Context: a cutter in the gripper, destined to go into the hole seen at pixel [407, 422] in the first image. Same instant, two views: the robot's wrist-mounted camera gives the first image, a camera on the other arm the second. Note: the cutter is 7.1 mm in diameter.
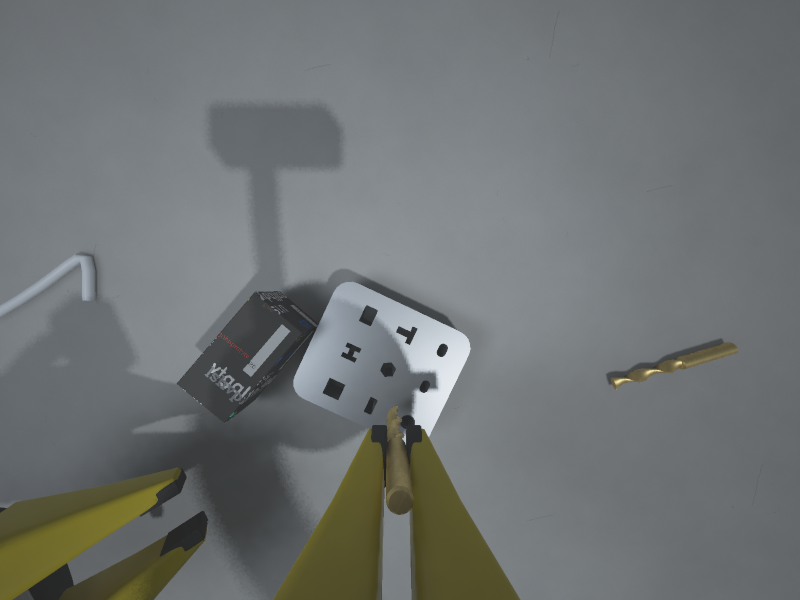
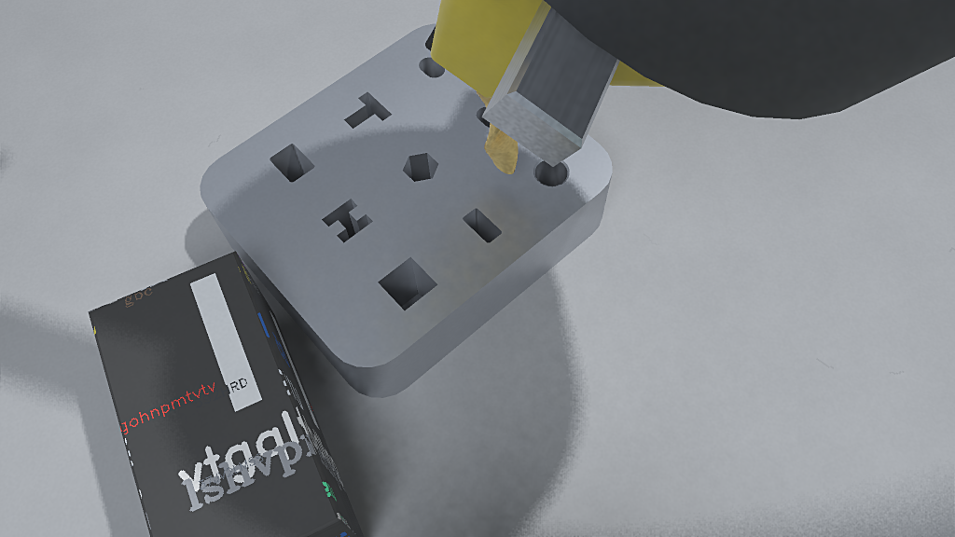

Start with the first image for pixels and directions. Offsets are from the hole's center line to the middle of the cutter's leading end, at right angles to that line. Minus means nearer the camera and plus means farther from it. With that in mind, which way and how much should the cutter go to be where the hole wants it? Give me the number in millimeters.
+9.3 mm

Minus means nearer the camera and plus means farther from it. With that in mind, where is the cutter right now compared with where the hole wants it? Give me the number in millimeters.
-9.3 mm

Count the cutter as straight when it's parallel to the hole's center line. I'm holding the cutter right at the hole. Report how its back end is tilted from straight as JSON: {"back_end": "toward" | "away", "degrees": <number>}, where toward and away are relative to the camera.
{"back_end": "toward", "degrees": 6}

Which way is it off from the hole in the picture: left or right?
Left
